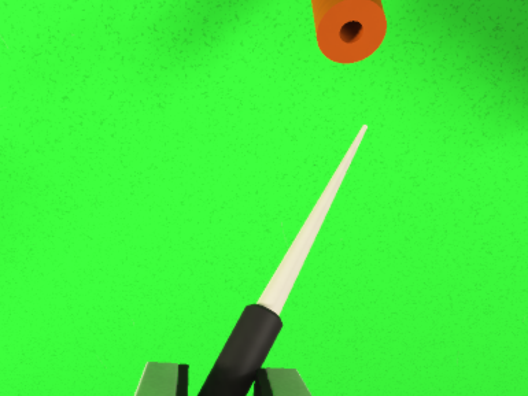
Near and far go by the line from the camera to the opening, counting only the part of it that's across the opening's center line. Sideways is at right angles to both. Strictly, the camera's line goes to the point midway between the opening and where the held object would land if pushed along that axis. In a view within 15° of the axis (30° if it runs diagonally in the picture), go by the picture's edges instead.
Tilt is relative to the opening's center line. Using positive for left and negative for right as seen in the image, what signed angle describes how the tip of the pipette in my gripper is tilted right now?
-32°
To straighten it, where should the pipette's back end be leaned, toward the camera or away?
It should be leaned toward the camera.
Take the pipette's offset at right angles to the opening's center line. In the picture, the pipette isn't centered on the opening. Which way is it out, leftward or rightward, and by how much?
Leftward, 1.3 mm
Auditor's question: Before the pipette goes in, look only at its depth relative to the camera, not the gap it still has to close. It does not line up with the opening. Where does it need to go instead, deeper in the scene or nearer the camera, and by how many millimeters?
Nearer the camera, 1.3 mm
